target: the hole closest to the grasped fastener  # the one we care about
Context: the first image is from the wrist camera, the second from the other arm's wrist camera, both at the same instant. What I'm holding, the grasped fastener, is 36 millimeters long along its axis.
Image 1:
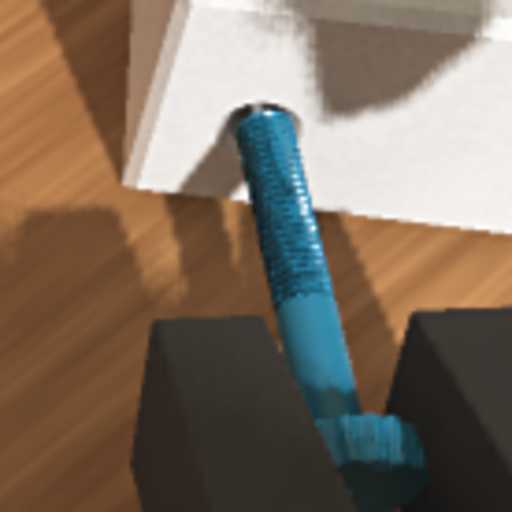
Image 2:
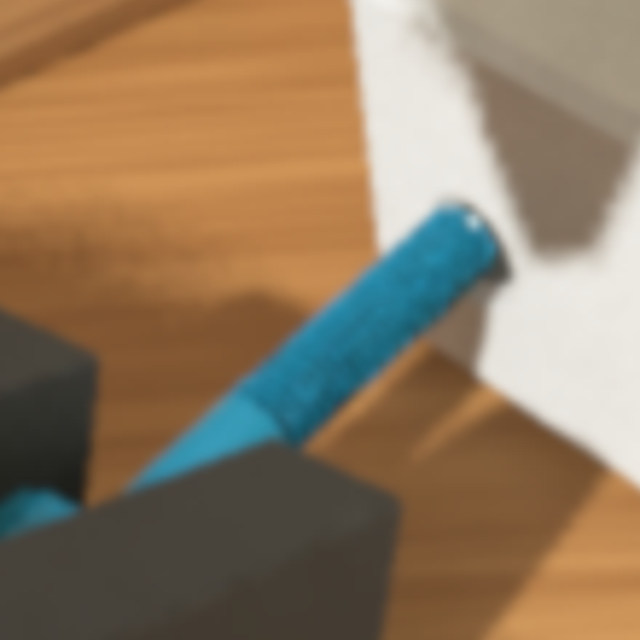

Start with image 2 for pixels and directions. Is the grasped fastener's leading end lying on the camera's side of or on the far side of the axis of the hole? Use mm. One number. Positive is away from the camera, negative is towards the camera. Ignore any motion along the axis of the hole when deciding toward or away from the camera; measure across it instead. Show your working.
Image 2: tip at [463, 239], hole at [471, 252]
Image 1: tip at [263, 126], hole at [258, 132]
Let g be the gap along the axis, d the offset away from image 2's camera, and s the offset downward in image 2
s ≈ -0.9 mm
In image 2 it looks 0.0 mm out along the axis: 0.86 g + 0.5 d = 0.0
In image 1 it looks 0.4 mm across the axis (right is positive): -0.87 d + 0.5 s = 0.4
Solving: g = 0.6 mm, d = -1.0 mm
So: -1.0

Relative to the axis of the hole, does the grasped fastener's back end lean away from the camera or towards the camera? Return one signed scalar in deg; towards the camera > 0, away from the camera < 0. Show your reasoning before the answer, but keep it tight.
If it were straight, the grasped fastener would be seen about 60° from end-on
It's seen about 55° from end-on
Its back end leans 60 - 55 = 5° towards the camera, so its tip points away from the camera
So: 5

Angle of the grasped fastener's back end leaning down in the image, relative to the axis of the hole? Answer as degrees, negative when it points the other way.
10
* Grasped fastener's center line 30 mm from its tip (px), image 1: [333, 430]
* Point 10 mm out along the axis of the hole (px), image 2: [340, 331]
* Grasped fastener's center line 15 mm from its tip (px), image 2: [298, 391]
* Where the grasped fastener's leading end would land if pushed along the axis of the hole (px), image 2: [471, 234]
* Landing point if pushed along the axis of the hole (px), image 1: [263, 121]

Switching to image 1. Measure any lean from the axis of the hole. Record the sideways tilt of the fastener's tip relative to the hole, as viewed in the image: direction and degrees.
Left, 10°
